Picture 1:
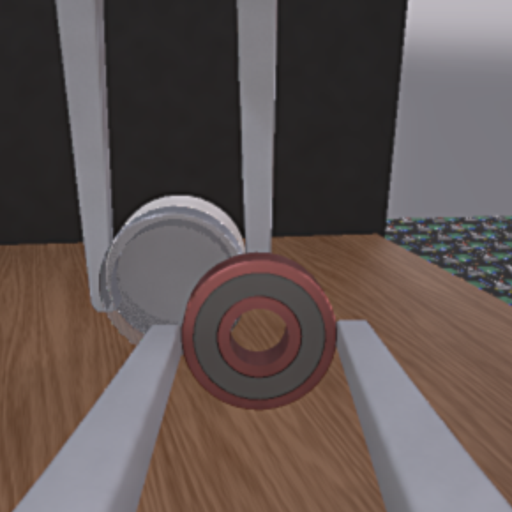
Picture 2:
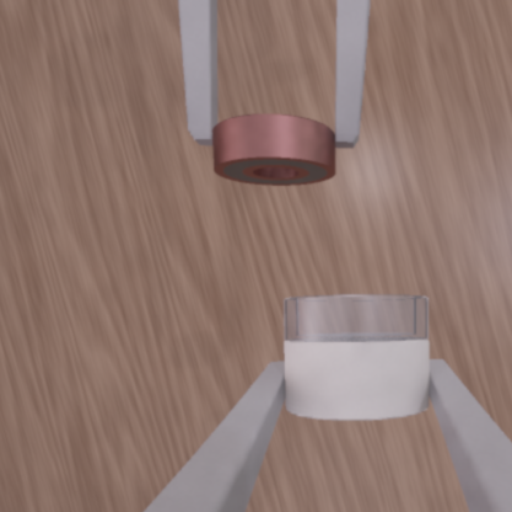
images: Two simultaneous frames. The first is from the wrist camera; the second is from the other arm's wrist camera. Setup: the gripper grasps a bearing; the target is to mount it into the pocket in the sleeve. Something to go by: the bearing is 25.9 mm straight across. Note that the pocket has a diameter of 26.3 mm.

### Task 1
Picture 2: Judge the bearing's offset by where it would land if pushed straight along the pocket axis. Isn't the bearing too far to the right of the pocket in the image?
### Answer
No
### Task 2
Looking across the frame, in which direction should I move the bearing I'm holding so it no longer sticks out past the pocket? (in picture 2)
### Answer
To the right.
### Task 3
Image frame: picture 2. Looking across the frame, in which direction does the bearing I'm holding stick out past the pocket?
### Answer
To the left.
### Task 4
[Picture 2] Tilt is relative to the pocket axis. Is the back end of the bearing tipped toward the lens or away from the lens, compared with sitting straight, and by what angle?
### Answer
Toward the lens, 3°
